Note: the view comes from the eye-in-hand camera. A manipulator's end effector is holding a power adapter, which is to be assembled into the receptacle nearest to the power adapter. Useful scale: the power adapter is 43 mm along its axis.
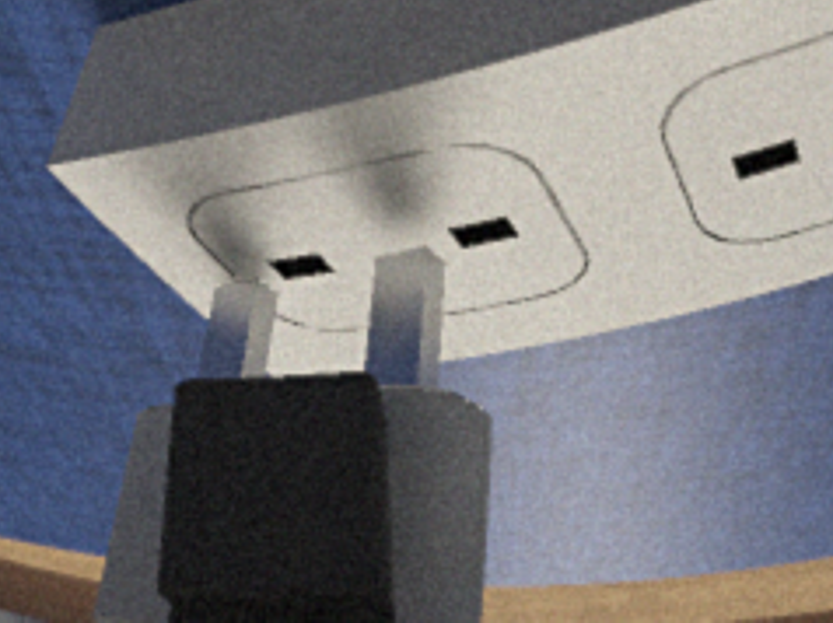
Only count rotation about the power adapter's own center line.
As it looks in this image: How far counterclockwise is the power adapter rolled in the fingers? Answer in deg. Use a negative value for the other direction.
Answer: 25
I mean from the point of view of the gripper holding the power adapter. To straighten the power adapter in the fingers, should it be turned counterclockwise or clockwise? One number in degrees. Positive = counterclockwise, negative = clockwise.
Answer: -25
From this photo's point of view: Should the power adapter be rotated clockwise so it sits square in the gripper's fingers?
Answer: yes
